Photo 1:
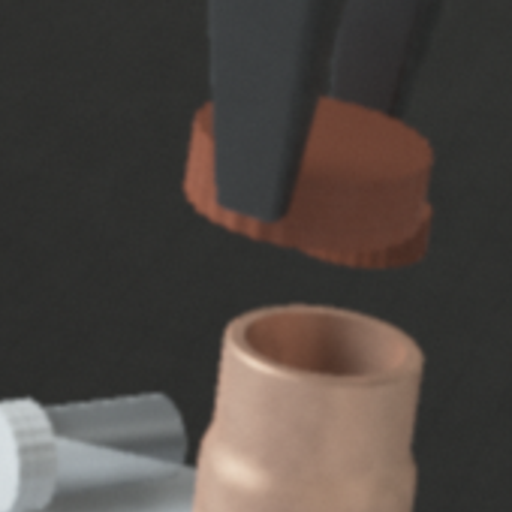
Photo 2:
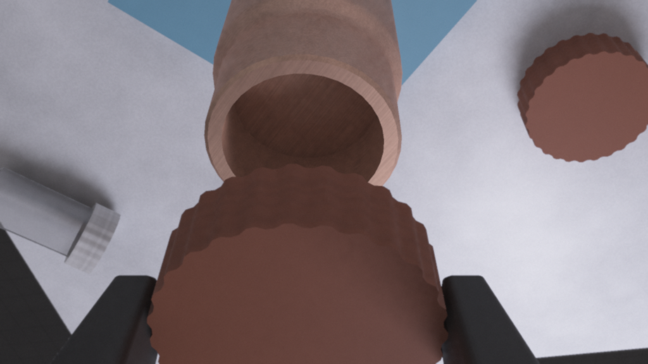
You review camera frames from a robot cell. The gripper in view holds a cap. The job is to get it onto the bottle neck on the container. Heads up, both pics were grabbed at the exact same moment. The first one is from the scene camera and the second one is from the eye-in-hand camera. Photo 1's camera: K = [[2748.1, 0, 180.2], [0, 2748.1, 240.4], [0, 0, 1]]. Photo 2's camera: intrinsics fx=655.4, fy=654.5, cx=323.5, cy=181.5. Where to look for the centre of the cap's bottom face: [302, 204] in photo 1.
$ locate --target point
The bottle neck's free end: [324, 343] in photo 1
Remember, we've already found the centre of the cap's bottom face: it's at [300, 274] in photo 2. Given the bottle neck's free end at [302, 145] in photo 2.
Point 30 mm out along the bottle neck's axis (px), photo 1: [343, 205]
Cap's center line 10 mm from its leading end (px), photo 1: [310, 158]
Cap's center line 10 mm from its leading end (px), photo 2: [299, 316]
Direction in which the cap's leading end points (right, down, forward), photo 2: [0.00, -0.58, 0.81]
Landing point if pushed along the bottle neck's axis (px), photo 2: [306, 178]
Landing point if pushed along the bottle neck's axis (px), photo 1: [285, 333]

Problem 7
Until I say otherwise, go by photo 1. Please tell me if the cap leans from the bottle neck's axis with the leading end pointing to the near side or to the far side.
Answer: Far side

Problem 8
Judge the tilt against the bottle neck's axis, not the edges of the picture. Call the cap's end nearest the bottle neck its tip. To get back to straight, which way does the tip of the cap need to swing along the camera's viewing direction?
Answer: Toward the camera

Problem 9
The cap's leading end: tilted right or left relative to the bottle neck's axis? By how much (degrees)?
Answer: Left, 2°

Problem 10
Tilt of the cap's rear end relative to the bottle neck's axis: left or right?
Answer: Right
